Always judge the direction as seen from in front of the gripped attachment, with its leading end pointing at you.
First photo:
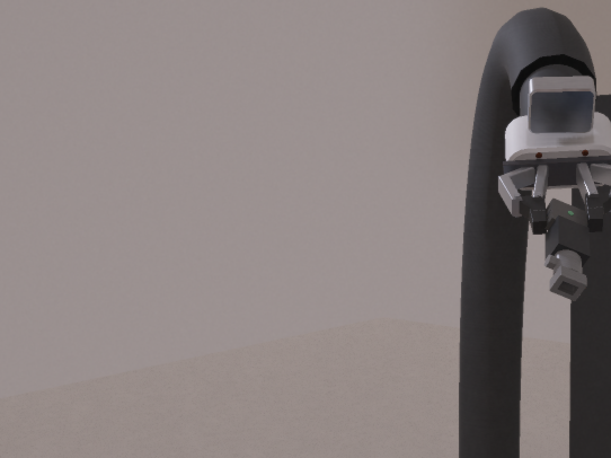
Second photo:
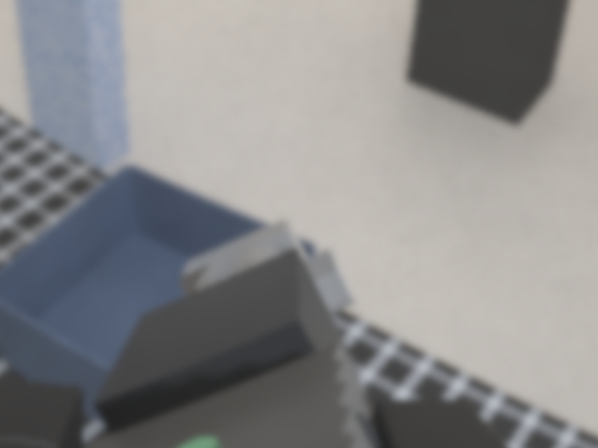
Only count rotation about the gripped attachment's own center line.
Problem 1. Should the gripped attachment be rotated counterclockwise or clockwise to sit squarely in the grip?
Counterclockwise
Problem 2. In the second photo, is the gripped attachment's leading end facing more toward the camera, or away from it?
Away
